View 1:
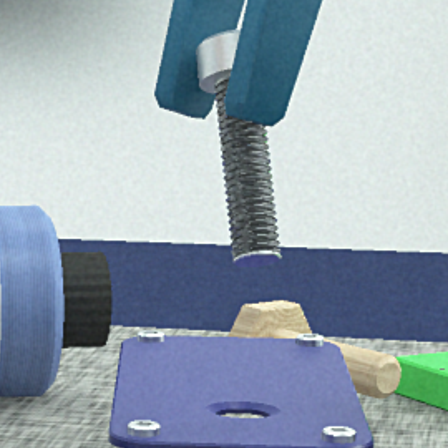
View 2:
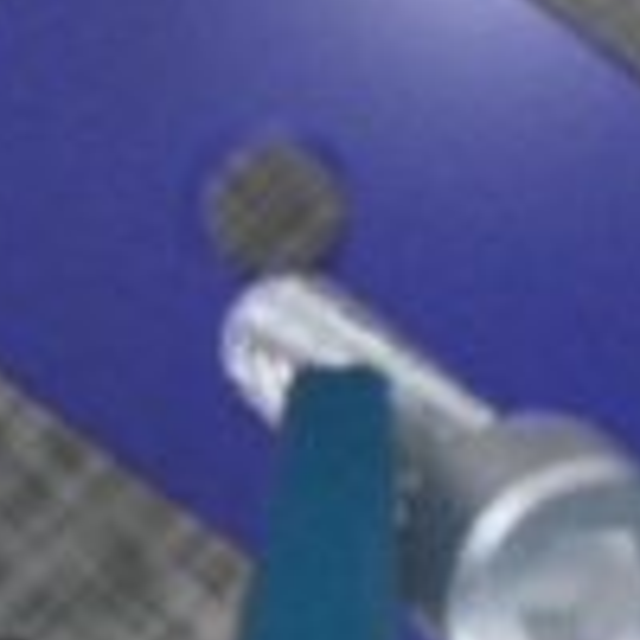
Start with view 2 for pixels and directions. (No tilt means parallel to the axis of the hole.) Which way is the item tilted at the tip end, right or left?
Left
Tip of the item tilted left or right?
Left
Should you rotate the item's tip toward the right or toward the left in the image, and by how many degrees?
Toward the right, 24°
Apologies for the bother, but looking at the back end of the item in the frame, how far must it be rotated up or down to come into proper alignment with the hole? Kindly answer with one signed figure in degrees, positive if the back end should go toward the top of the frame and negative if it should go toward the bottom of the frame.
+9°
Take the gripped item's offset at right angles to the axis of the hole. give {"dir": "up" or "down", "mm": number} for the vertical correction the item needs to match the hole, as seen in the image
{"dir": "up", "mm": 4.2}
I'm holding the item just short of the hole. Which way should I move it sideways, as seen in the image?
Left.
